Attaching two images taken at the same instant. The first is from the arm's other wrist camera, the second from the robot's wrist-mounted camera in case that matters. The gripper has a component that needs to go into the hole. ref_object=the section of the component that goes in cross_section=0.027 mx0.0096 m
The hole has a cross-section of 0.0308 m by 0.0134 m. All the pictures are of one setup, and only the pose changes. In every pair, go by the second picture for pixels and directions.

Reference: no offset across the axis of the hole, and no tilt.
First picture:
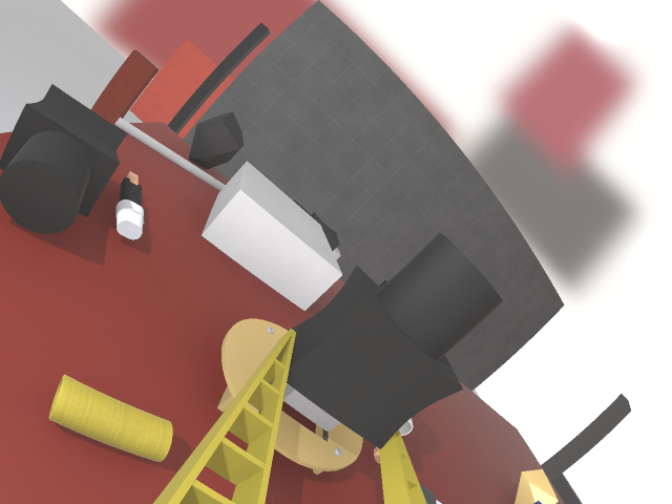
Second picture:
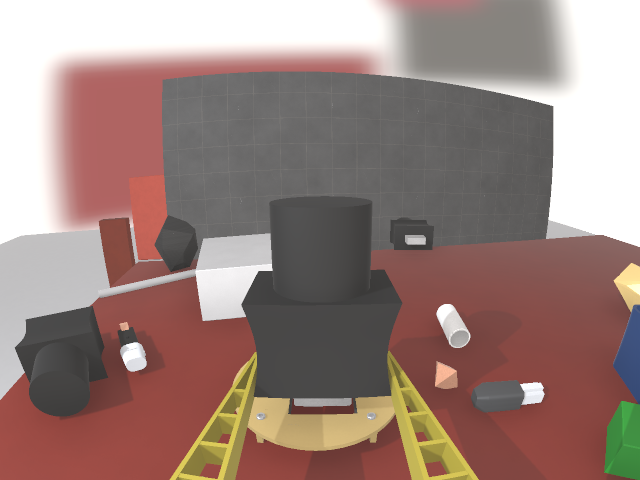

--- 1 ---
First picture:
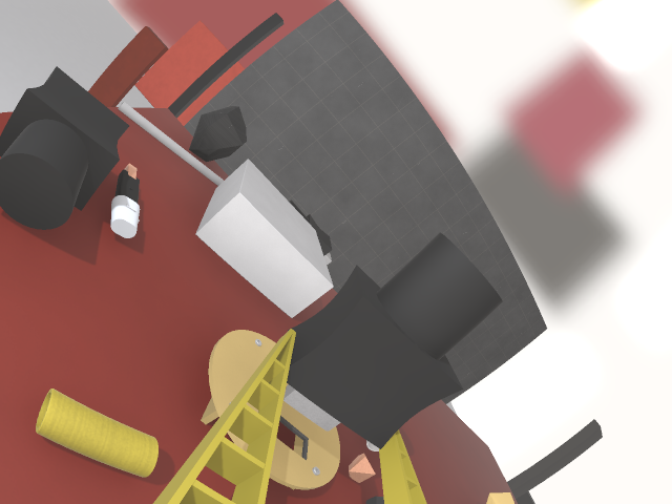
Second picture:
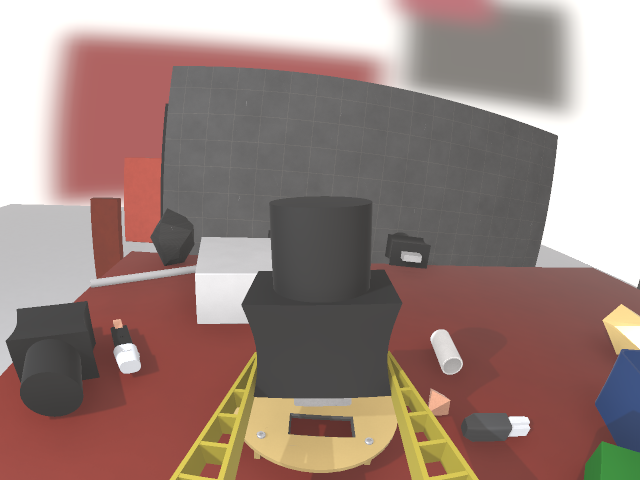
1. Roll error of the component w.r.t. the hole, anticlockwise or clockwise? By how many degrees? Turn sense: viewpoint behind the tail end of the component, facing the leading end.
Clockwise, 1 degree
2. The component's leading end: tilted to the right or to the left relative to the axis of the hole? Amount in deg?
Right, 6 degrees
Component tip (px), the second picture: (322, 400)
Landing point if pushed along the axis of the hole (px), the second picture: (319, 419)
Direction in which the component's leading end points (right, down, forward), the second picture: [0.01, 0.97, 0.25]

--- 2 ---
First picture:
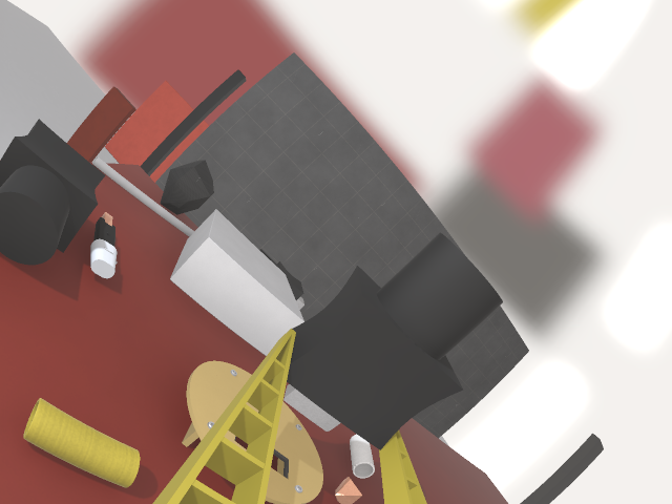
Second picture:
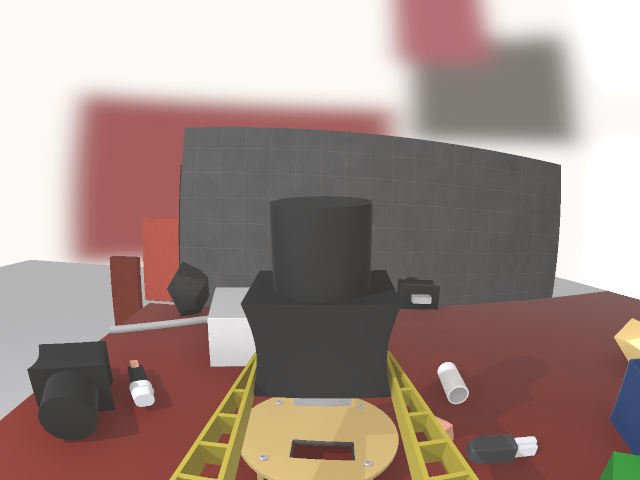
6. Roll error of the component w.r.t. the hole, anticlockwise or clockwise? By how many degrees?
Anticlockwise, 1 degree
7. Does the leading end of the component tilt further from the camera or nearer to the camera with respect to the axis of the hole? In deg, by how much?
Further, 10 degrees
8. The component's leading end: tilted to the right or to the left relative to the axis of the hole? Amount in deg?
Right, 2 degrees
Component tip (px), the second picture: (322, 400)
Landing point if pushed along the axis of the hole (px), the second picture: (320, 445)
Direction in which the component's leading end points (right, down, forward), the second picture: [0.01, 0.97, 0.25]

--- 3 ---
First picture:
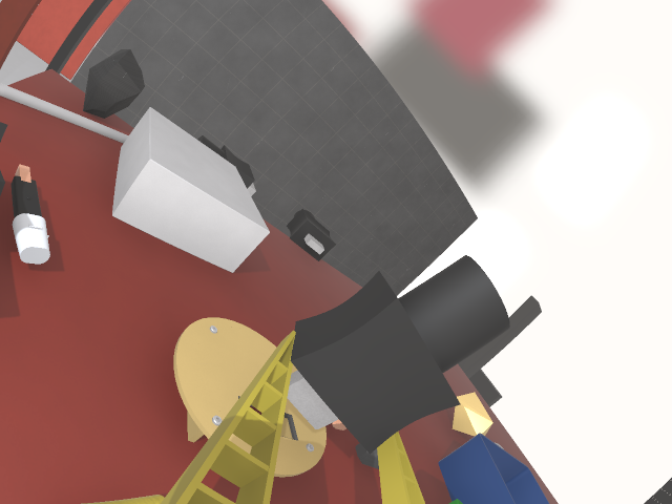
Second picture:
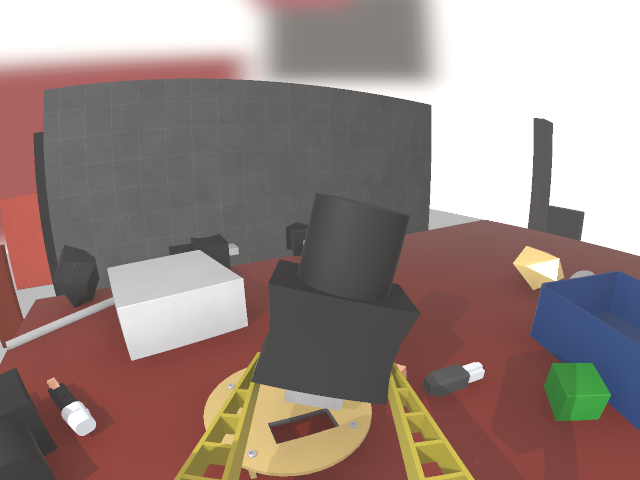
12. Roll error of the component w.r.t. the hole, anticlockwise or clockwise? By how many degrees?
Clockwise, 23 degrees
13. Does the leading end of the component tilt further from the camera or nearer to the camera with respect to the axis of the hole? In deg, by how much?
Nearer, 3 degrees
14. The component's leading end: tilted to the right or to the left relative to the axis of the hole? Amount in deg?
Left, 13 degrees
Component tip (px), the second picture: (312, 400)
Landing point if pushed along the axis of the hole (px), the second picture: (312, 421)
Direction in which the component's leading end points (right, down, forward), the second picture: [-0.22, 0.96, 0.18]

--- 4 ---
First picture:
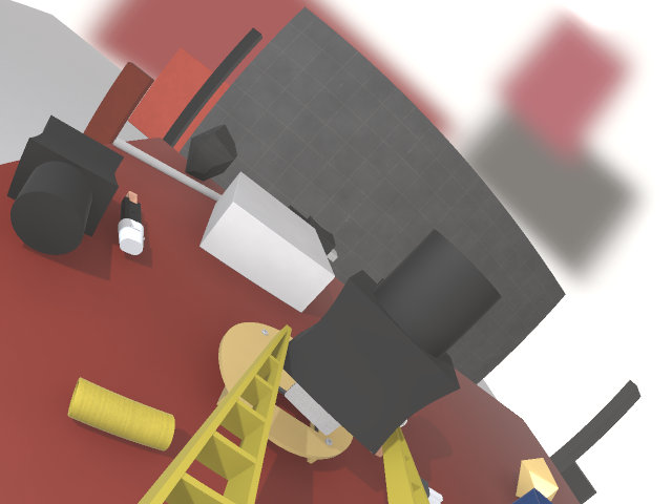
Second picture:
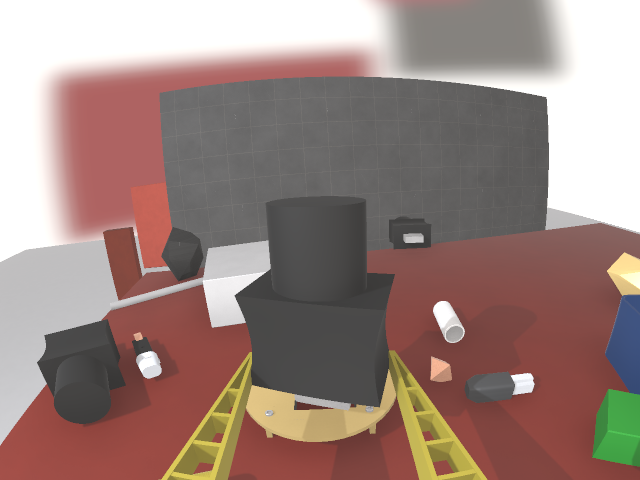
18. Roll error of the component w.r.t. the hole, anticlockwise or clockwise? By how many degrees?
Clockwise, 17 degrees
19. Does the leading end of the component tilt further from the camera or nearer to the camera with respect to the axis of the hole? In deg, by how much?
Nearer, 1 degree
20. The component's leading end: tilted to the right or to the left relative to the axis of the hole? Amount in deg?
Left, 1 degree
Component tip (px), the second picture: (324, 400)
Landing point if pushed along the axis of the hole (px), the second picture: (325, 416)
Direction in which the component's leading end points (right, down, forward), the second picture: [0.04, 0.97, 0.24]

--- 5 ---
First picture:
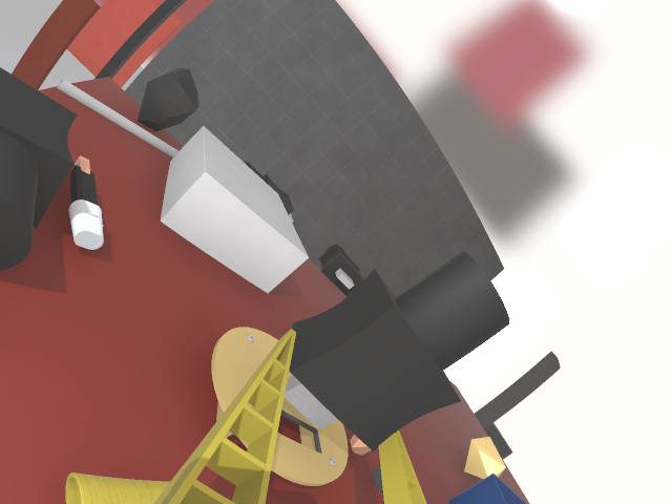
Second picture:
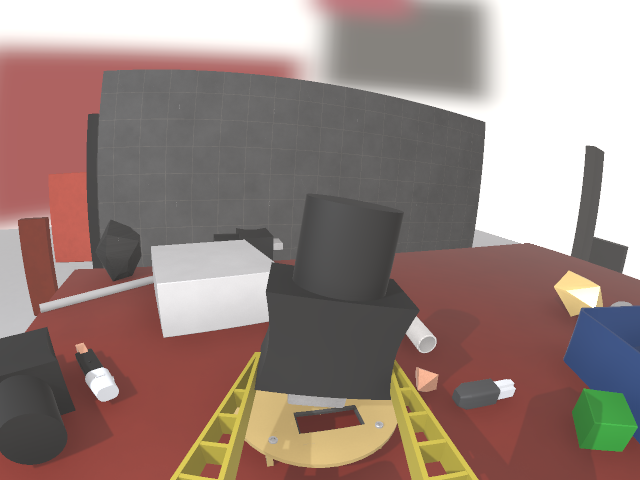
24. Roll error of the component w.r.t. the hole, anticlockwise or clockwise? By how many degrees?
Clockwise, 10 degrees
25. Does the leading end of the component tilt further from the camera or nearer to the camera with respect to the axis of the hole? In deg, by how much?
Nearer, 2 degrees
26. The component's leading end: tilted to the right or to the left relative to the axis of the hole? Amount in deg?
Left, 6 degrees
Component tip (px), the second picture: (315, 400)
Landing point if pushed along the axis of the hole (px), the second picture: (313, 414)
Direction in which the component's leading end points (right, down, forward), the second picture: [-0.17, 0.96, 0.21]
